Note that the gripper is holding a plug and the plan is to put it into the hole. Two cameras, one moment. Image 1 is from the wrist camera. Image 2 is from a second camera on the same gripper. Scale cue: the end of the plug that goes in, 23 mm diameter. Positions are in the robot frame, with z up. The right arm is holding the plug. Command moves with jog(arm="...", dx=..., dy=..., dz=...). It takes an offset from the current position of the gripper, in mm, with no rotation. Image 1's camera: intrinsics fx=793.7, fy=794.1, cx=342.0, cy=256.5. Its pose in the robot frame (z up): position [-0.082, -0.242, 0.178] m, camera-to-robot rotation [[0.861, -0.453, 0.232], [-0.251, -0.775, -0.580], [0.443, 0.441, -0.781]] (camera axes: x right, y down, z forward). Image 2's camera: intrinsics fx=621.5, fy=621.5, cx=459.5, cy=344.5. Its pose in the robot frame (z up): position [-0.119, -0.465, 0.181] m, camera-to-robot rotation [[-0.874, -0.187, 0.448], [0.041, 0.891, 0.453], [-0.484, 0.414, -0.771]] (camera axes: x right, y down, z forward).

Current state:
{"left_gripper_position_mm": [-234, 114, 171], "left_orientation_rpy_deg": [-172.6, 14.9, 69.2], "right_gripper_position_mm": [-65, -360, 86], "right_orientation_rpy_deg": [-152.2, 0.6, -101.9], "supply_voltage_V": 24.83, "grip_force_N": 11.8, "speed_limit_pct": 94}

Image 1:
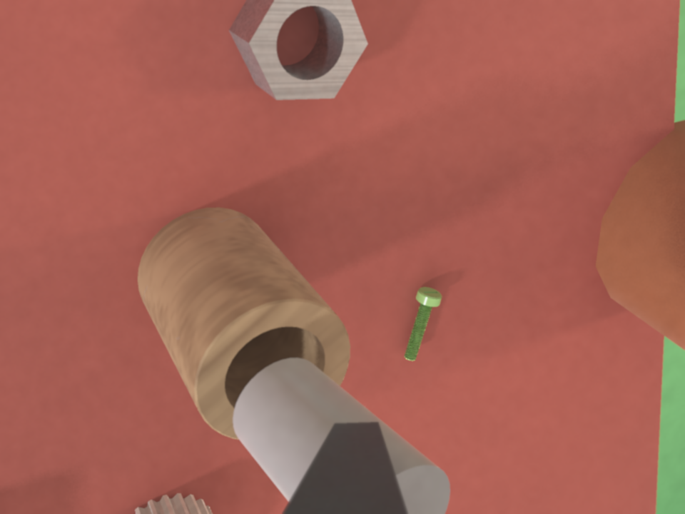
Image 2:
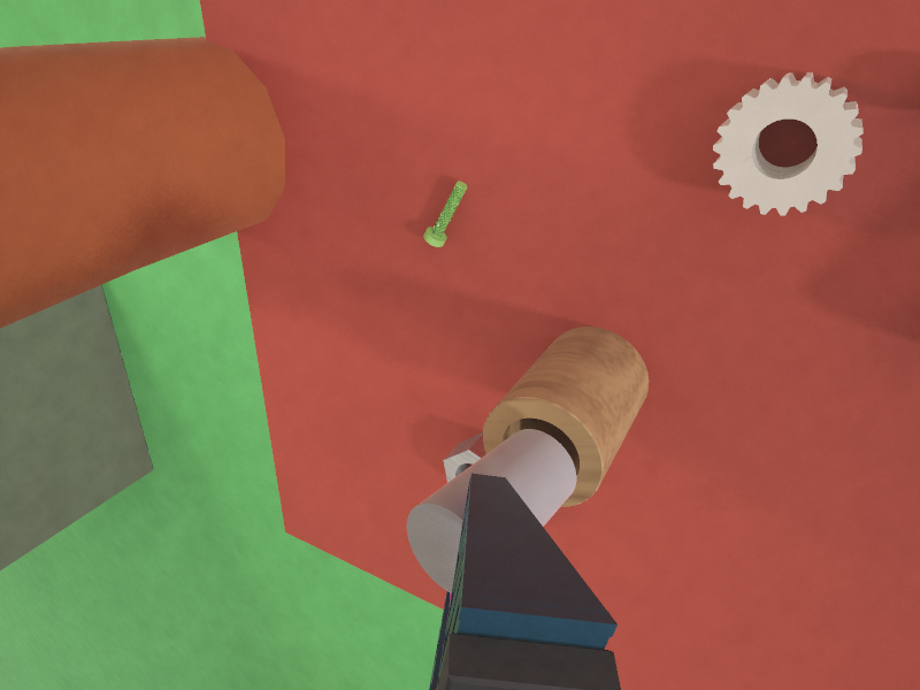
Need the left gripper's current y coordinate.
114

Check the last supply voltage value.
24.83 V

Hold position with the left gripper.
jog(arm="left", dx=0, dy=0, dz=0)
